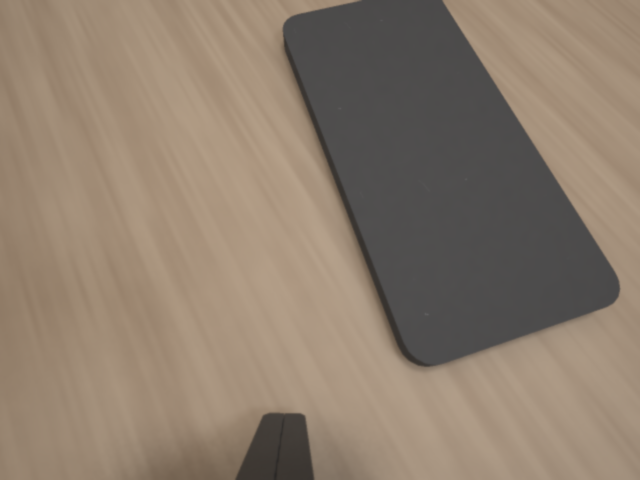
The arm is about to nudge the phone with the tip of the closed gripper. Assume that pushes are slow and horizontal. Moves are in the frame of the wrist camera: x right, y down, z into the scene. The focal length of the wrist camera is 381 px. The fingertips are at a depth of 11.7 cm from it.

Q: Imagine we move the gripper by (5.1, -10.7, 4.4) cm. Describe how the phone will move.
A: It slides along with almost no turn.
